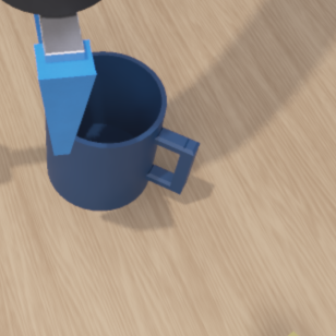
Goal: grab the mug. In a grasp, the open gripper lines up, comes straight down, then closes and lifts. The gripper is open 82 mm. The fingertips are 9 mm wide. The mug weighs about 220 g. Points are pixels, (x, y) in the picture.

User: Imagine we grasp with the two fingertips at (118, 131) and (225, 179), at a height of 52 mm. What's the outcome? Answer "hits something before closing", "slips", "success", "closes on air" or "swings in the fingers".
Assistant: success
